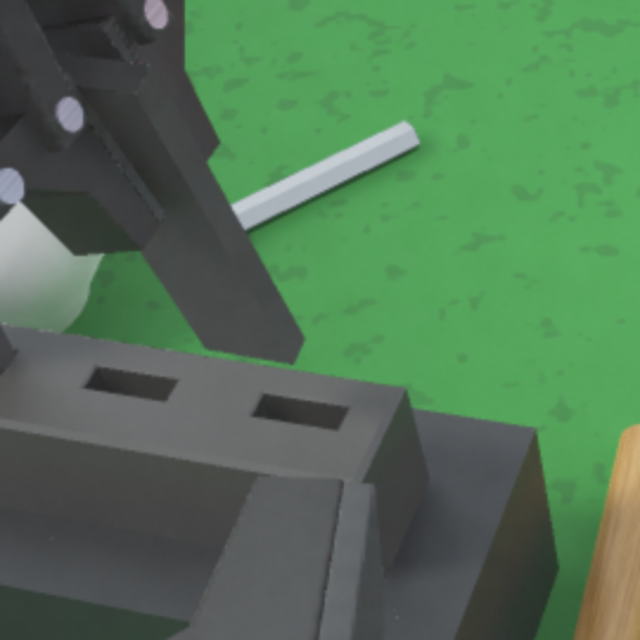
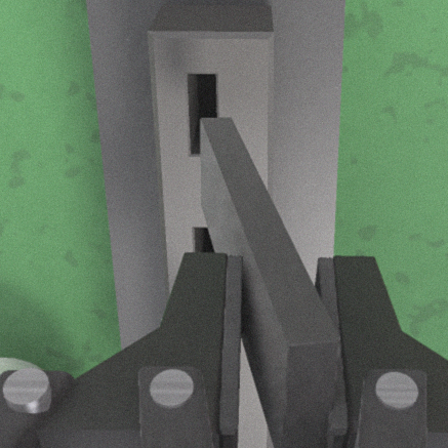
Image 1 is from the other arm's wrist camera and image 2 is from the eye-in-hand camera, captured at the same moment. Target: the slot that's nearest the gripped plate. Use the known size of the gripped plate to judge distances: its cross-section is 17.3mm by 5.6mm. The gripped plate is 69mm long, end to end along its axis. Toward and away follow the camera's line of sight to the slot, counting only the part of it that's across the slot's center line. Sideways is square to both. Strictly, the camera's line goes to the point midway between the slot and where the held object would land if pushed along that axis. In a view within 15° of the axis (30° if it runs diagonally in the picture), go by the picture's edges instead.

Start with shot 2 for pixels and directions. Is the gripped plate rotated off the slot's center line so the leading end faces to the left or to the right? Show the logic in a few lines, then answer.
Leading end at (215, 161)
50 mm back along its center line: (272, 310)
If it were straight, that would be at (197, 309)
The difference has a component of 74.2 px to the right
At about 7.78 px/mm, that's 74.2 / 7.78 = 9.5 mm
Its back end leans asin(9.5 / 50) = 11° that way, so its leading end points to the left
=> left

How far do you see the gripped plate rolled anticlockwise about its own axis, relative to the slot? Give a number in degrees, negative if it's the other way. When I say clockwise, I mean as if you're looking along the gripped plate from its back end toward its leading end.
-2

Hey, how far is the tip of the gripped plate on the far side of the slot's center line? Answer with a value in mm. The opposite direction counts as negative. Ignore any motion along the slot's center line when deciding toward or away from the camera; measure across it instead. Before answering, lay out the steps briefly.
Shot 2: leading end at (215, 161), slot at (202, 115)
Shot 1: leading end at (255, 344), slot at (299, 410)
Let g be the gap along the axis, d the offset away from shot 2's camera, and s the offset to the right in shot 2
s ≈ 3.8 mm
In shot 2 it looks 7.9 mm out along the axis: 0.33 g + 0.94 d - 0.03 s = 7.9
In shot 1 it looks 13.4 mm out along the axis: 0.69 g + 0.52 d - 0.5 s = 13.4
Solving: g = 21.4 mm, d = 1.0 mm
=> +1.0

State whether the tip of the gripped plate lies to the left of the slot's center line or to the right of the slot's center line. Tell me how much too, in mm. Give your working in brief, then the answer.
Leading end at (215, 161), slot at (202, 115)
Gap along the axis ≈ 21.1 mm
Pushed straight in, it lands at (220, 123)
Its miss has a component of 18.3 px to the right
Scale that way ≈ 4.78 px/mm
Offset = 18.3 / 4.78 = 3.8 mm
=> 3.8 mm right
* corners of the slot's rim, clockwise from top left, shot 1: (263, 391), (349, 405), (337, 429), (250, 414)
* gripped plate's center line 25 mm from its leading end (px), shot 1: (204, 261)
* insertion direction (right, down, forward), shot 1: [0.05, 0.66, 0.75]
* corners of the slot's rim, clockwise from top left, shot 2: (186, 74), (215, 74), (218, 154), (190, 154)
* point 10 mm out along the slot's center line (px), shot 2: (199, 131)
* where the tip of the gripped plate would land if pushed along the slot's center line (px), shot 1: (283, 422)

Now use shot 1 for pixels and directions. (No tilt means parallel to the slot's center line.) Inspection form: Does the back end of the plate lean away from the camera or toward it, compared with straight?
The back end leans 8° toward the camera.

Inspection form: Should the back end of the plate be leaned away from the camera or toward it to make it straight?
The back end should be leaned 8° away from the camera.
